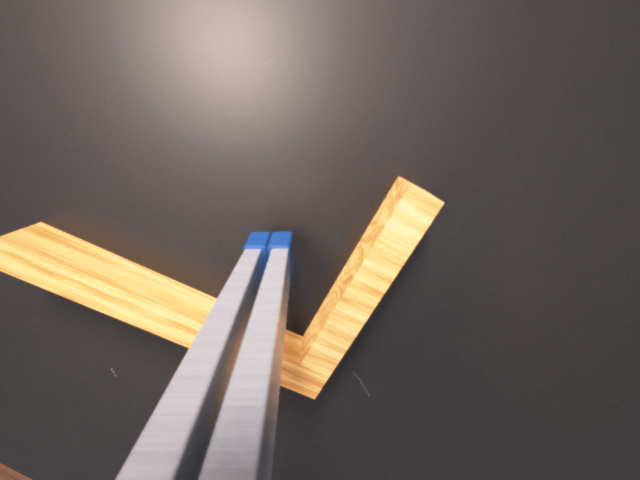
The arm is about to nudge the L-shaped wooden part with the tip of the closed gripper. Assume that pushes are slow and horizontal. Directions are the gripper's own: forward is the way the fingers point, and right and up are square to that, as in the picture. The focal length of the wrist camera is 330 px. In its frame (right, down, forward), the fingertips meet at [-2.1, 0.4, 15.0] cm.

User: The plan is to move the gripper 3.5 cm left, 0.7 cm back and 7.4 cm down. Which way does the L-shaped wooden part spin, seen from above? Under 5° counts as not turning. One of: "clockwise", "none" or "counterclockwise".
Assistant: none
